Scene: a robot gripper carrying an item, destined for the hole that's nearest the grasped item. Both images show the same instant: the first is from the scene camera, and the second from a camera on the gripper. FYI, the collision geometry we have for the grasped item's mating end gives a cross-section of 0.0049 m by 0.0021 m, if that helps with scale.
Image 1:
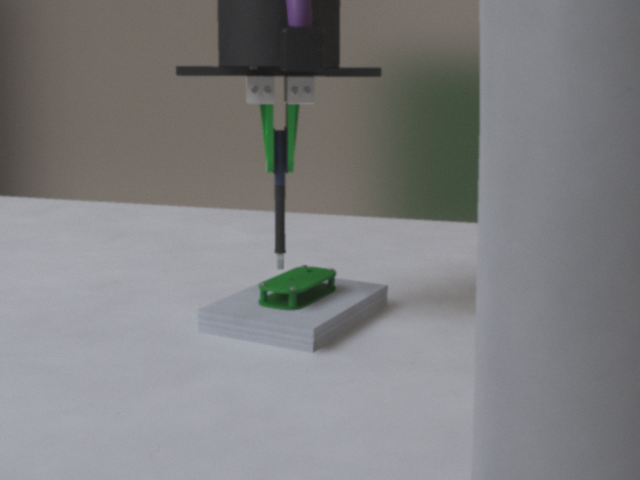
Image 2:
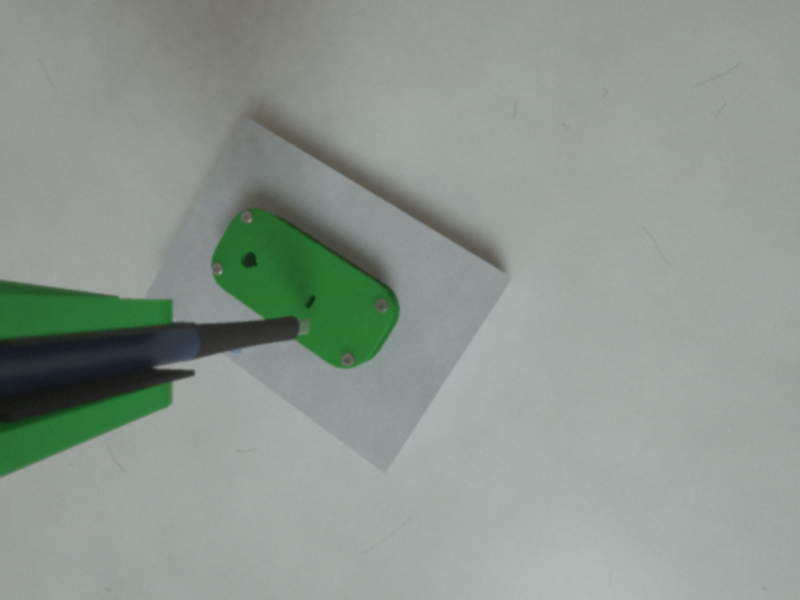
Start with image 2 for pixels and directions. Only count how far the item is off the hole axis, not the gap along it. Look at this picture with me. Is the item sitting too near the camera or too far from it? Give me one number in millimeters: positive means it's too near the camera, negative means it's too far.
+2 mm

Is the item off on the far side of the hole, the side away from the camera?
No

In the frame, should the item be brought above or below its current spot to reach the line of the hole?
Above

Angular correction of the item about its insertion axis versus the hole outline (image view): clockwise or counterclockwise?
clockwise

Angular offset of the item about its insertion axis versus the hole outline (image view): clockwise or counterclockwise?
counterclockwise

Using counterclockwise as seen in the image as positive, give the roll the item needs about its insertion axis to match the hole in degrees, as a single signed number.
-27
